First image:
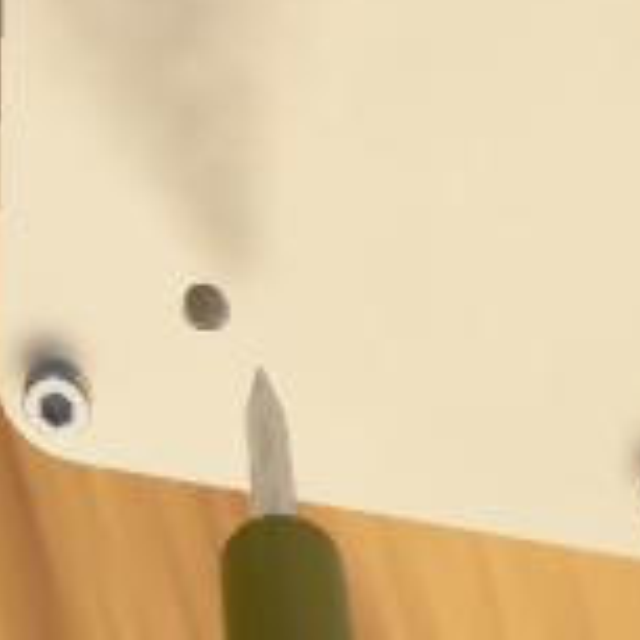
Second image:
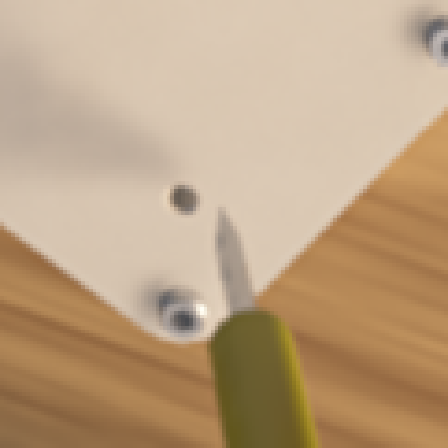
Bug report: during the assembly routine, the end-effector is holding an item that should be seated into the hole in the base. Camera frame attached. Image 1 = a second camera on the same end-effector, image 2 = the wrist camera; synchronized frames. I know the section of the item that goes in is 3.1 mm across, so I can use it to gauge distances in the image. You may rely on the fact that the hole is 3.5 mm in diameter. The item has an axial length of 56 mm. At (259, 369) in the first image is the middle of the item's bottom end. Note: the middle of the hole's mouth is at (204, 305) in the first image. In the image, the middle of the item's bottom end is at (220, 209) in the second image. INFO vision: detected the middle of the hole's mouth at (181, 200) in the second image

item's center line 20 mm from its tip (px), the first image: (286, 607)
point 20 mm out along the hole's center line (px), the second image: (184, 364)
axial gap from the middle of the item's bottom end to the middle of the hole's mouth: 3.4 mm
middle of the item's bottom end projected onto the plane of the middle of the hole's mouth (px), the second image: (219, 184)
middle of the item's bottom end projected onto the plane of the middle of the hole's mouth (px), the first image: (260, 338)
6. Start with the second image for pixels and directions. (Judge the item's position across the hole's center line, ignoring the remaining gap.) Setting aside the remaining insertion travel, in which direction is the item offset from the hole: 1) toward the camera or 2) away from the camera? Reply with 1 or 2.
1
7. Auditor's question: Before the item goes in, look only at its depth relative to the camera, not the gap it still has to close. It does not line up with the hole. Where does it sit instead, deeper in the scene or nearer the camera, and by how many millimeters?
Nearer the camera, 2.1 mm
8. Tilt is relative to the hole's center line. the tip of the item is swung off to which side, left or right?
left
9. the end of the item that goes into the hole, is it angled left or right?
left
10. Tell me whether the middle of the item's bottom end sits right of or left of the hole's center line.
right
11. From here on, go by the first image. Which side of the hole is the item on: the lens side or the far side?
the far side
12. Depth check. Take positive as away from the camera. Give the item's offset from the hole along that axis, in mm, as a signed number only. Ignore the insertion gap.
+1.9
